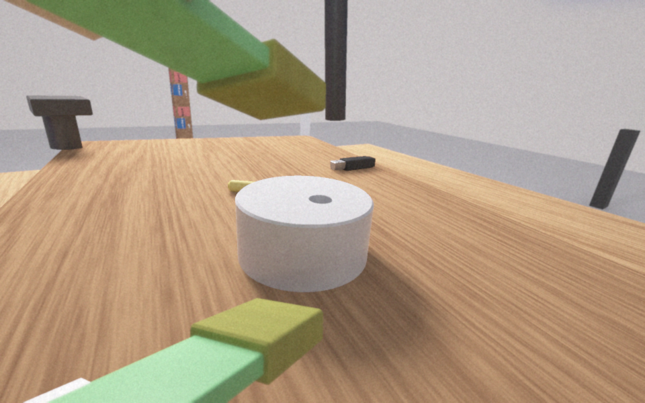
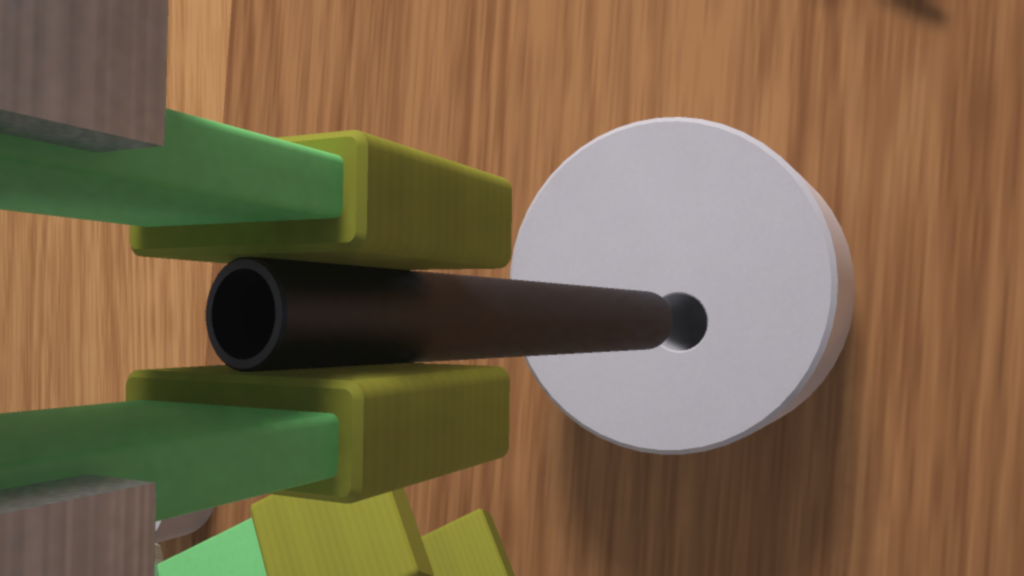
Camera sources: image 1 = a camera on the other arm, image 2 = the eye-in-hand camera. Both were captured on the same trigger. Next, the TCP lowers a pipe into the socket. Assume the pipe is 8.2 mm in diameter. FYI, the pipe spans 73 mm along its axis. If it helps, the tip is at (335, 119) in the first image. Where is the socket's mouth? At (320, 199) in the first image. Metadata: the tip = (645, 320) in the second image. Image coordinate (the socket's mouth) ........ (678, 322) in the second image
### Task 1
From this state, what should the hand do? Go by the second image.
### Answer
Tilt the pipe's tail end 4.7° toward the viewer, pivoting on its tip. Move the pipe 4.8 mm away from the viewer. Then push it straight in.
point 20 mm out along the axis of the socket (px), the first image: (323, 153)
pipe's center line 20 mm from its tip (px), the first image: (335, 65)
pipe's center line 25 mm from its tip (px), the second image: (561, 319)
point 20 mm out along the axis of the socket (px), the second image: (643, 322)
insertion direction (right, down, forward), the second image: [0.45, 0.03, 0.89]
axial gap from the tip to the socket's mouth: 33.8 mm
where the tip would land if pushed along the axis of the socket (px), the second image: (705, 320)
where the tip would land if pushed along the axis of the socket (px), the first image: (329, 197)

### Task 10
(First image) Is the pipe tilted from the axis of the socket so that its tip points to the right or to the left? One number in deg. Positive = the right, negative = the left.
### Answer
4.0

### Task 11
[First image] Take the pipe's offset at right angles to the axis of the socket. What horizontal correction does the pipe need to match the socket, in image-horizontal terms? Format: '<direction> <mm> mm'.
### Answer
left 3.8 mm

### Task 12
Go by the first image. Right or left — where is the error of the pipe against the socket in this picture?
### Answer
Right

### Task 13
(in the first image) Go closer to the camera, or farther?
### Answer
Closer.
